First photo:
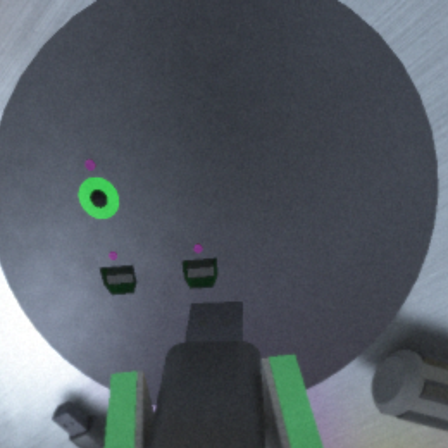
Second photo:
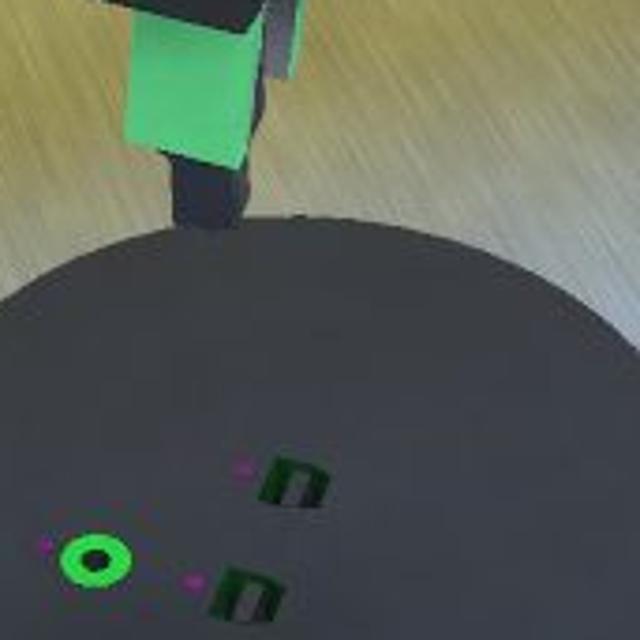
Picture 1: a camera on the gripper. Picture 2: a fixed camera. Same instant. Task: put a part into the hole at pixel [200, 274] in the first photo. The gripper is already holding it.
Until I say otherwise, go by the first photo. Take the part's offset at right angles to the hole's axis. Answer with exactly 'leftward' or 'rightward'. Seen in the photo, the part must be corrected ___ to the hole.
leftward
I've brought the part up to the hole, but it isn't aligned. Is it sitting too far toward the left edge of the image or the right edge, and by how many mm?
The right edge, 3.2 mm
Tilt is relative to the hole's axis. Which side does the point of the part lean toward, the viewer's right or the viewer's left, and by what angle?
The viewer's right, 4°
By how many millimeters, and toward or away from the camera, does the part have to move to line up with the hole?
12.7 mm away from the camera.
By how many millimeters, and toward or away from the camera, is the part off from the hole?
12.7 mm toward the camera.
